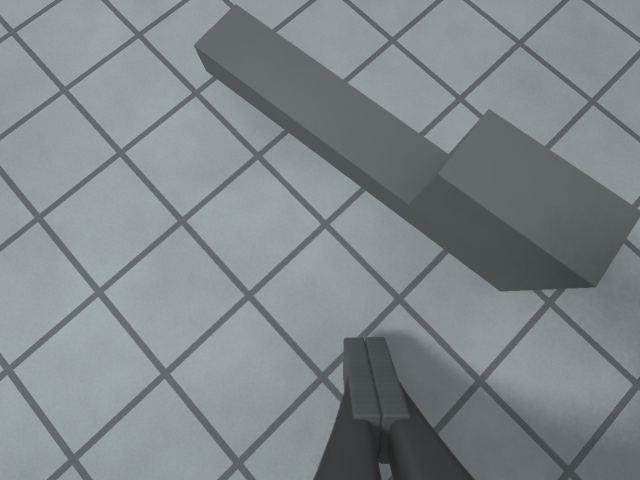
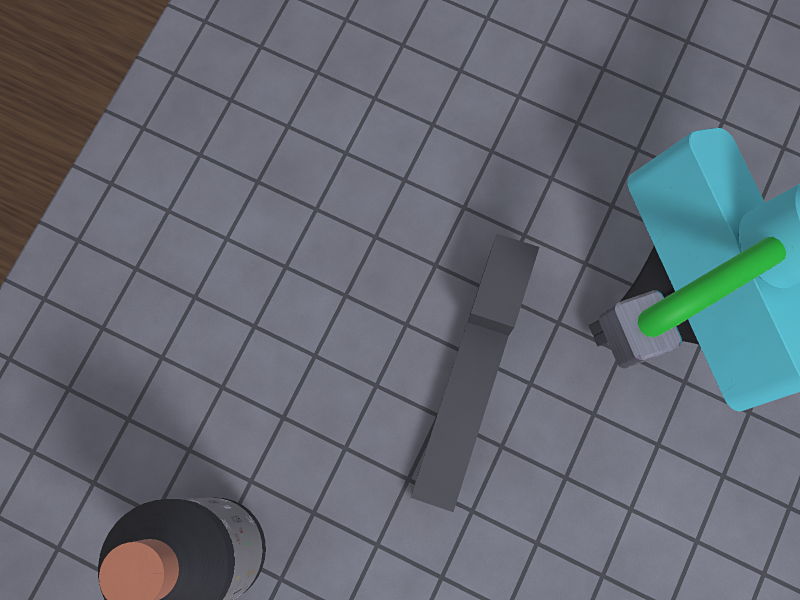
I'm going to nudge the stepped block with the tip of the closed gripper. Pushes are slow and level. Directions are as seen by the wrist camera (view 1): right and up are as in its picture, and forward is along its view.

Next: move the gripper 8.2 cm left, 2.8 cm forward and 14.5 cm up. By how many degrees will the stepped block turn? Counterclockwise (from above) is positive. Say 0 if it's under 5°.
0
